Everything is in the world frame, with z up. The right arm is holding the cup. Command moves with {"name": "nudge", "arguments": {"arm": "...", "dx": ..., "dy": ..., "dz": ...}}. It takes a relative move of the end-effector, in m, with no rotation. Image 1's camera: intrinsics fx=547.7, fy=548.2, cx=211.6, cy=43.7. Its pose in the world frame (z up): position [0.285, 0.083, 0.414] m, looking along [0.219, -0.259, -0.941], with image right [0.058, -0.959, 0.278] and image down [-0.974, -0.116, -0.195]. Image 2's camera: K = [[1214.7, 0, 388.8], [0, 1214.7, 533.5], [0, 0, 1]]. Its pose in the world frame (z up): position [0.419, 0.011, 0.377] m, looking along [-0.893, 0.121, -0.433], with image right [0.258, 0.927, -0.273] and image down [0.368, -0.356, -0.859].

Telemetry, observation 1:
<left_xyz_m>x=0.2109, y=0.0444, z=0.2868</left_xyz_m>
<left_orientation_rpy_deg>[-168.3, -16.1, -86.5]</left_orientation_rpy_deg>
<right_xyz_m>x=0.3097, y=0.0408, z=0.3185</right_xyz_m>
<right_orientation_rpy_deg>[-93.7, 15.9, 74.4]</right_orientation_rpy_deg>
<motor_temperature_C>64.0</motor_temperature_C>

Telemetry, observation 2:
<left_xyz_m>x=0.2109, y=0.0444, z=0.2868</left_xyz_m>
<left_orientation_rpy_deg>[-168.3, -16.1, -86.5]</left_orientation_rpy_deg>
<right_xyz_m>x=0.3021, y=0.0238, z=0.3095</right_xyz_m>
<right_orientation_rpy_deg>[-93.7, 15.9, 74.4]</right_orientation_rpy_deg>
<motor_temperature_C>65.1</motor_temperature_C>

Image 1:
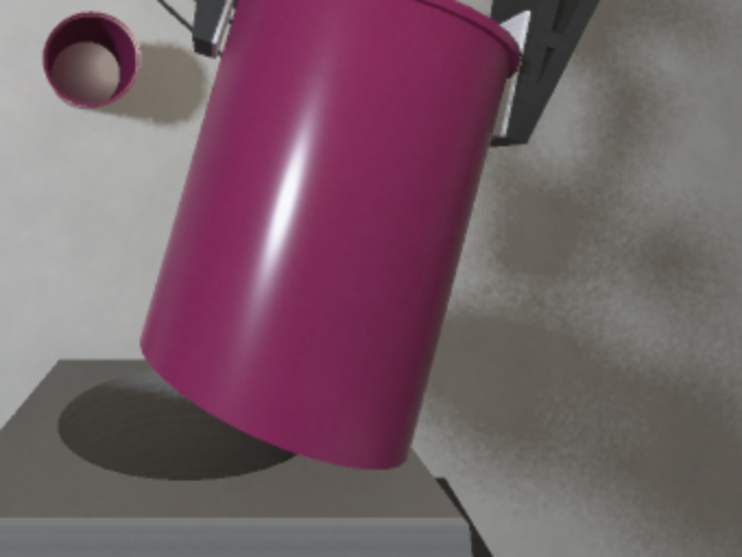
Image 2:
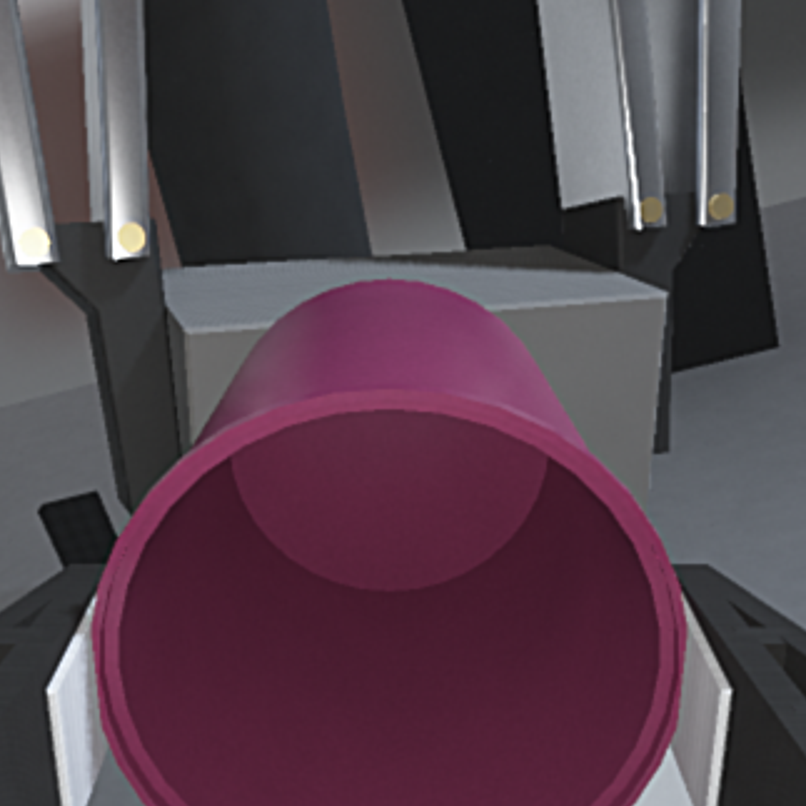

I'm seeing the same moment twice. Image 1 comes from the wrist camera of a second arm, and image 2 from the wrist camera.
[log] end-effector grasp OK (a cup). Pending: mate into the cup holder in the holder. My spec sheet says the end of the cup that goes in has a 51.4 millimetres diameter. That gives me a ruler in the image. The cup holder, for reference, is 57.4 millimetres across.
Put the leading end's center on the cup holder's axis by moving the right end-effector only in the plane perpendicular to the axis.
{"name": "nudge", "arguments": {"arm": "right", "dx": -0.0013, "dy": 0.0084, "dz": -0.0259}}

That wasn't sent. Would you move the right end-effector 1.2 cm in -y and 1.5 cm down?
{"name": "nudge", "arguments": {"arm": "right", "dx": 0.0000, "dy": -0.0120, "dz": -0.0150}}
